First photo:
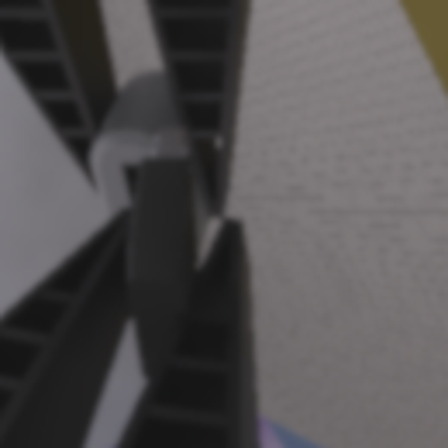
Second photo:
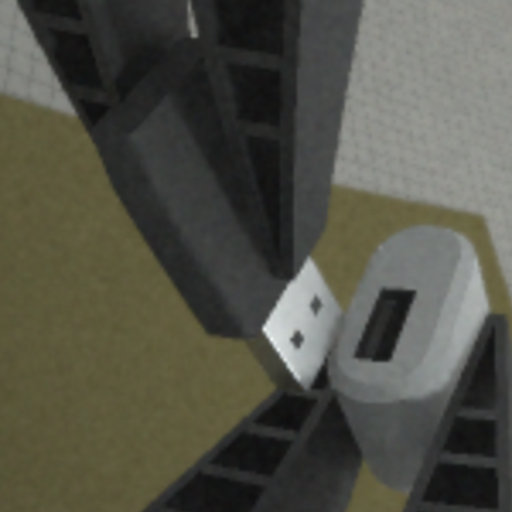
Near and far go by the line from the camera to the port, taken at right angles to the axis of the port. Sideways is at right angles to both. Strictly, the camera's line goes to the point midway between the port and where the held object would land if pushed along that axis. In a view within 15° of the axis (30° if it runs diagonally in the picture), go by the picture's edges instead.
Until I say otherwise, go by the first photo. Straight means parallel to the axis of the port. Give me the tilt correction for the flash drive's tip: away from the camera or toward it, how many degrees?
Toward the camera, 7°
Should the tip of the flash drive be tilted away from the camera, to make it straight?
No
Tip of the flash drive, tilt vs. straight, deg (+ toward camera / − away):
-7°
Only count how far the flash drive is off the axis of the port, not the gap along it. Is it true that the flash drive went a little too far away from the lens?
No
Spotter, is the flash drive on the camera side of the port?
Yes
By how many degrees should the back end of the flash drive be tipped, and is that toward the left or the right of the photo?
7°, toward the left.
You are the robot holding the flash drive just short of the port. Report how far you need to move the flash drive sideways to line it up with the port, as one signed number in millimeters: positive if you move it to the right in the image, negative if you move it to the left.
-2.9 mm
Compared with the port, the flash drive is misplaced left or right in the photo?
Right
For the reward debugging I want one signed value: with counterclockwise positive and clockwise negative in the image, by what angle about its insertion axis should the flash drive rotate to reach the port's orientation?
6°
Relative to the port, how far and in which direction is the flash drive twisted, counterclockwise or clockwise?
It's twisted 6° clockwise.
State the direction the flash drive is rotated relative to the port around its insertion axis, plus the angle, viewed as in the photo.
clockwise, 6°
